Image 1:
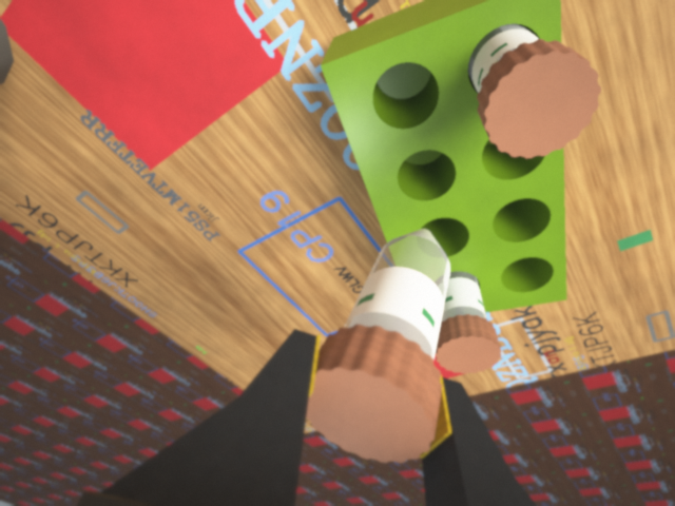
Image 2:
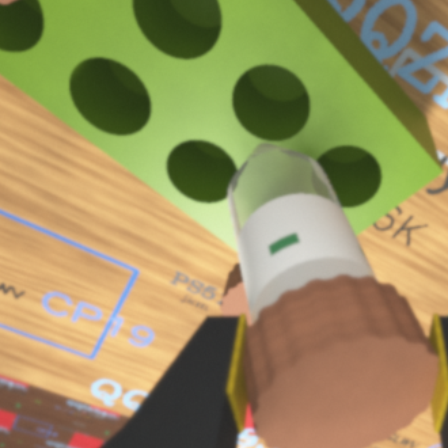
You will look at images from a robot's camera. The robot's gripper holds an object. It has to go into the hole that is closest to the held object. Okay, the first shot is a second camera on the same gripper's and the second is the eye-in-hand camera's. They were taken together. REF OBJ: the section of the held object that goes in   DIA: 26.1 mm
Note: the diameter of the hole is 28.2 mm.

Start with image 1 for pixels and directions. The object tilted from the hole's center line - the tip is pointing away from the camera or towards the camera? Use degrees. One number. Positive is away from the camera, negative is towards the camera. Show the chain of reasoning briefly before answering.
Tip at (423, 235)
50 mm back along its center line: (397, 313)
If it were straight, that would be at (434, 333)
The difference has a component of 18.4 px towards the camera
At about 2.09 px/mm, that's 18.4 / 2.09 = 8.8 mm
Its back end leans asin(8.8 / 50) = 10° that way, so its tip points away from the camera
=> 10
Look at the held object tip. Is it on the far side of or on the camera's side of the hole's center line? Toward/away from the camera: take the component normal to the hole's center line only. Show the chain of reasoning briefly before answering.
Image 1: tip at (423, 235), hole at (426, 176)
Image 2: tip at (264, 153), hole at (271, 104)
Let g be the gap along the axis, d the offset away from image 1's camera, and s the offset to the right in image 1
s ≈ -4.5 mm
In image 1 it looks 23.4 mm out along the axis: 0.5 g + 0.87 d + 0.02 s = 23.4
In image 2 it looks 13.4 mm out along the axis: 0.39 g - 0.53 d + 0.75 s = 13.4
Solving: g = 44.8 mm, d = 1.3 mm
=> Far side
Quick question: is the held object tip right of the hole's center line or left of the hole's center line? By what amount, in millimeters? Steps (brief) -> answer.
Tip at (423, 235), hole at (426, 176)
Gap along the axis ≈ 44.6 mm
Pushed straight in, it lands at (417, 180)
Its miss has a component of 9.3 px left
Scale that way ≈ 2.09 px/mm
Offset = 9.3 / 2.09 = 4.4 mm
=> Left, 4.4 mm
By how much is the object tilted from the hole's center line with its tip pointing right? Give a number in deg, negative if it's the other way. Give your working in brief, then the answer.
Tip at (423, 235)
50 mm back along its center line: (397, 313)
If it were straight, that would be at (434, 333)
The difference has a component of 33.2 px left
At about 3.26 px/mm, that's 33.2 / 3.26 = 10.2 mm
Its back end leans asin(10.2 / 50) = 12° that way, so its tip points right
=> 12
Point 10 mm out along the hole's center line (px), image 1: (427, 187)
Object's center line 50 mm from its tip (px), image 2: (301, 261)
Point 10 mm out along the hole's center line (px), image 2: (268, 116)
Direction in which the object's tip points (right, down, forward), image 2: [-0.27, -0.66, 0.71]
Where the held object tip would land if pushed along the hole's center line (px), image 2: (278, 94)
